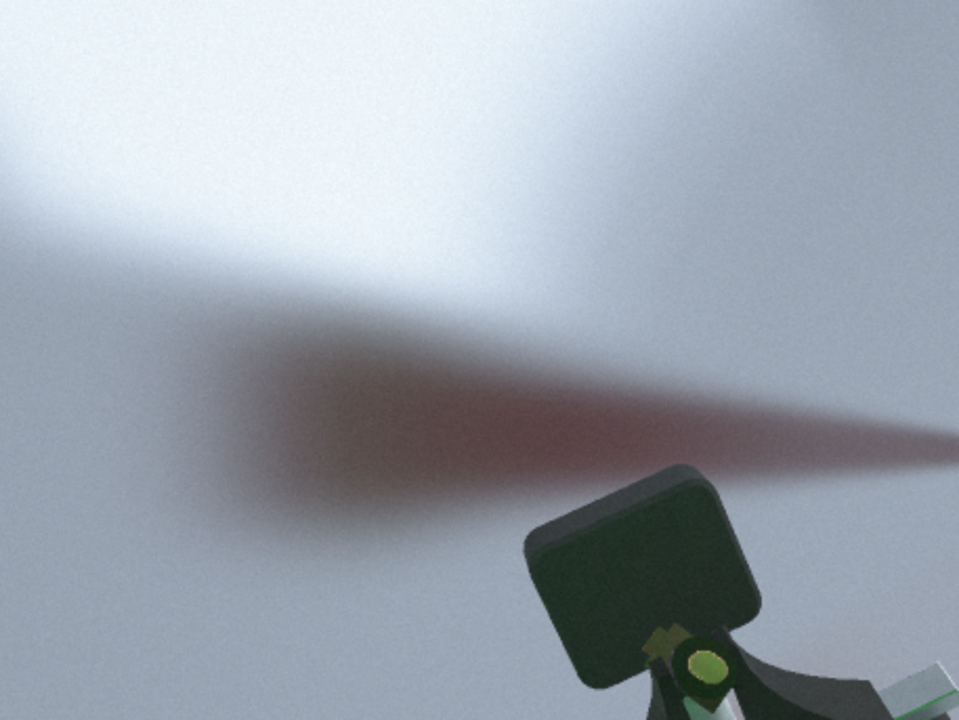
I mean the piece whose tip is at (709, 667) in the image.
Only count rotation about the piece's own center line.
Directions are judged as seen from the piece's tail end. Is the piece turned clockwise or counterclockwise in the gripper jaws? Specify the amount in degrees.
29° clockwise
